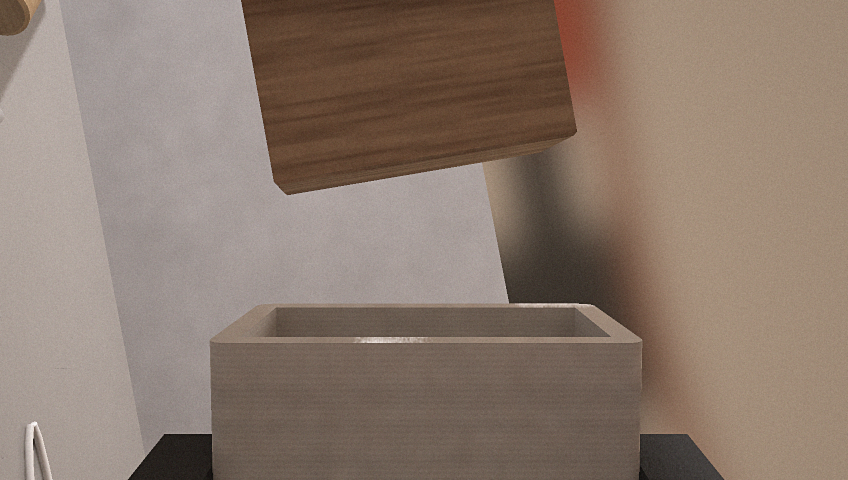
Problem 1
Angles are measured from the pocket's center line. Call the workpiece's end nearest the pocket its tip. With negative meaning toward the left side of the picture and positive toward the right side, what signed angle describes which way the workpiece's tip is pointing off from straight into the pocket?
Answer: +10°

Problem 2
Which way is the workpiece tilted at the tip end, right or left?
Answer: Right

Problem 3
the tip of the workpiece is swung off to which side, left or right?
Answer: right

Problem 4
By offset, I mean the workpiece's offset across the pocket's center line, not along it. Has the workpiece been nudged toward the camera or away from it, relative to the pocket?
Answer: Away from it

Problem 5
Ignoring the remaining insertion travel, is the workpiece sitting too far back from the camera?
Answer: Yes.

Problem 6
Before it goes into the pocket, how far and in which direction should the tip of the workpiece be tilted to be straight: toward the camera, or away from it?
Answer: 4° away from the camera

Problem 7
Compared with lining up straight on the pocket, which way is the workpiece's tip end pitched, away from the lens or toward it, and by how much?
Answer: Toward the lens, 4°

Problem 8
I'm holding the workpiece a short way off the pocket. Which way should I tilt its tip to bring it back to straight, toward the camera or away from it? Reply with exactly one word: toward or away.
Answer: away
